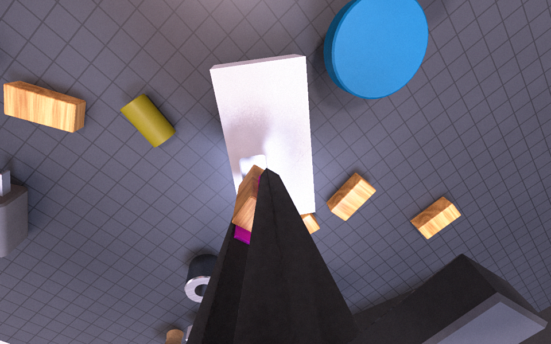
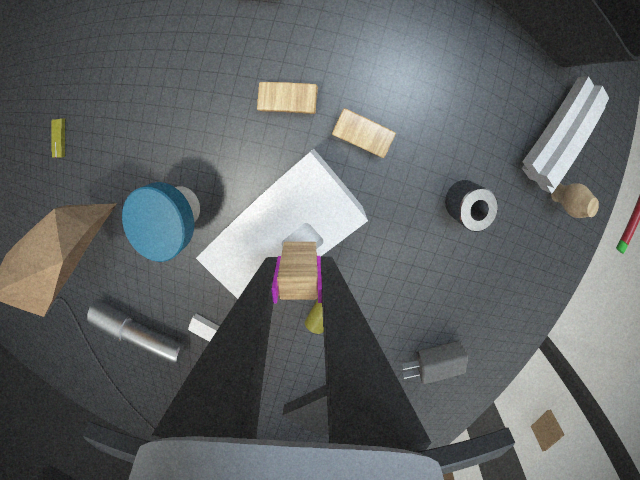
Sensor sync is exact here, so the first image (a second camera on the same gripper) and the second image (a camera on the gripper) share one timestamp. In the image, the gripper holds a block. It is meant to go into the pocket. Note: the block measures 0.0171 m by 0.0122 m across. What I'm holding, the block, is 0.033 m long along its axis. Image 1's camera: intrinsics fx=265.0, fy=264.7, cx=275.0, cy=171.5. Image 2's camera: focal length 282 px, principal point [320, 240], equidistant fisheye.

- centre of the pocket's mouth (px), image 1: [254, 172]
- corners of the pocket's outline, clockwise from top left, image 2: [279, 243], [306, 220], [325, 241], [298, 262]
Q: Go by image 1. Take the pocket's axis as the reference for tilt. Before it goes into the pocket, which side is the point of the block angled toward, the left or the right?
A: It's angled toward the right.
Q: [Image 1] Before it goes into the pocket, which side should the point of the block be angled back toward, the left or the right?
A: It should be angled back toward the left.
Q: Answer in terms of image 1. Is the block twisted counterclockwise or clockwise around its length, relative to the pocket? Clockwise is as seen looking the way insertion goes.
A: clockwise
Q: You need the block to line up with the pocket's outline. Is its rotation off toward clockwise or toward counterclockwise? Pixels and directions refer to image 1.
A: It's off toward clockwise.
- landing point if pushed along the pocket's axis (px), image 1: [254, 171]
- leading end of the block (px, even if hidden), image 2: [300, 251]
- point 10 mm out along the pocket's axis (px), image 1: [255, 180]
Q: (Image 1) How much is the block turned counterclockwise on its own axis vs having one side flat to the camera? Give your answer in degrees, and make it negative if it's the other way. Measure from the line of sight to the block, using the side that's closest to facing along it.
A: -28
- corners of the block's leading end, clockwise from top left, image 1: [254, 164], [271, 174], [256, 195], [239, 186]
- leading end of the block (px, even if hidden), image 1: [255, 180]
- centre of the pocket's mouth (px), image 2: [302, 242]
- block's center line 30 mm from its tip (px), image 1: [252, 211]
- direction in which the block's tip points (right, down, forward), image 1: [-0.03, -0.45, 0.89]
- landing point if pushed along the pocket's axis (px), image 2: [302, 243]
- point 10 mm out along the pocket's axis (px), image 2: [300, 250]
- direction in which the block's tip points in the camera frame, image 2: [-0.03, -0.45, 0.89]
